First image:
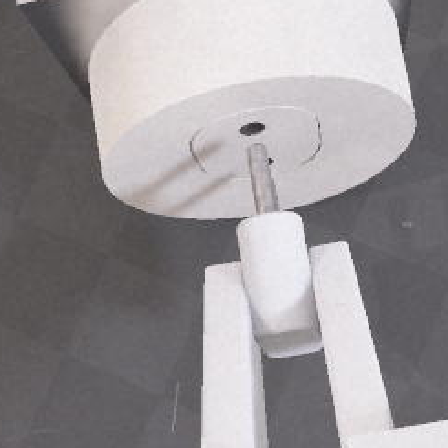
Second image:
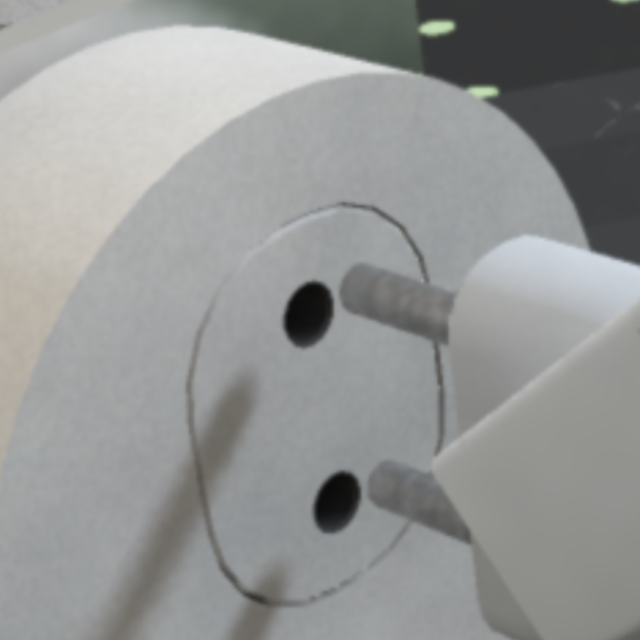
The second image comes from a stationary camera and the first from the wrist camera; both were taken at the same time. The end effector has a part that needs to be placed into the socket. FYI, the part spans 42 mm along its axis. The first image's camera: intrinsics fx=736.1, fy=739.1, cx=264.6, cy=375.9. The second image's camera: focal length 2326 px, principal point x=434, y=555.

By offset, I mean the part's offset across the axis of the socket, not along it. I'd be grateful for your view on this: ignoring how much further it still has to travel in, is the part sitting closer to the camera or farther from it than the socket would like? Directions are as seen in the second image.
closer
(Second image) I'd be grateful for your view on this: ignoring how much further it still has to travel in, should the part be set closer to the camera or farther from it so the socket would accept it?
farther
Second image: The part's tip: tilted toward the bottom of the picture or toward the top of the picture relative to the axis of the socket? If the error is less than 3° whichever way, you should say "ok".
ok
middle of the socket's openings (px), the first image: x=257, y=147
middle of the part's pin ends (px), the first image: x=260, y=164
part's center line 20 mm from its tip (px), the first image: x=275, y=250
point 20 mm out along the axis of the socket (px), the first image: x=271, y=229
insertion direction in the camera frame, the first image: [-0.16, -0.98, 0.12]
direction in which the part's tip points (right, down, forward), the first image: [-0.16, -0.98, 0.12]
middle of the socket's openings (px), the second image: x=323, y=410
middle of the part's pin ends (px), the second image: x=367, y=386
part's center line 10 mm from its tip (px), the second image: x=451, y=417
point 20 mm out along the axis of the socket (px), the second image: x=488, y=474
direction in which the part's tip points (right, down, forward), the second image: [-0.72, -0.30, 0.63]
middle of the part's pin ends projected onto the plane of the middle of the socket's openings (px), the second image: x=320, y=368
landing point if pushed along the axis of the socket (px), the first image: x=256, y=139
